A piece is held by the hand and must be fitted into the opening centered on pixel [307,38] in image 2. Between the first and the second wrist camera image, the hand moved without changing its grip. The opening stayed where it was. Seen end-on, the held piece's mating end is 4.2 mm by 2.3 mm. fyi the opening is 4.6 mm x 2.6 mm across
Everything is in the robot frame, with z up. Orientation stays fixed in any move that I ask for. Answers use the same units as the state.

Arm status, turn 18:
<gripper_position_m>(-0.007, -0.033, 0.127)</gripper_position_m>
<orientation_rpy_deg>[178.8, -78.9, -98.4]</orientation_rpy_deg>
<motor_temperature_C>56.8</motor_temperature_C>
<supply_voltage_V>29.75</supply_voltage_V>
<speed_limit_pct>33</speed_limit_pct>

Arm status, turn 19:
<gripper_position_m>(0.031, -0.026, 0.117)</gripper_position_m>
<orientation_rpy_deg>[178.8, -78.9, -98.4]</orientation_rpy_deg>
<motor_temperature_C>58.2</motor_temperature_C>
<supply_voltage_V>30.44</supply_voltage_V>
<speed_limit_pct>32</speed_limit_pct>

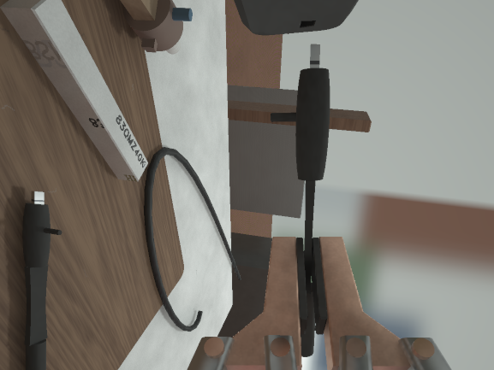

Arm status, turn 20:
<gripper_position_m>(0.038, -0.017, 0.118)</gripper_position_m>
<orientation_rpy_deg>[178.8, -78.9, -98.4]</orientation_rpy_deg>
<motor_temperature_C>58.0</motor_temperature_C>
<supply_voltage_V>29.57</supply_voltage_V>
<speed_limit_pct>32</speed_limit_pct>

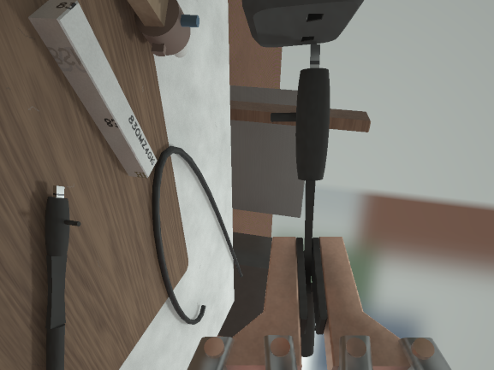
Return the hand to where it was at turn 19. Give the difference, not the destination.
(-0.007, -0.009, -0.001)
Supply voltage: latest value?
29.57 V
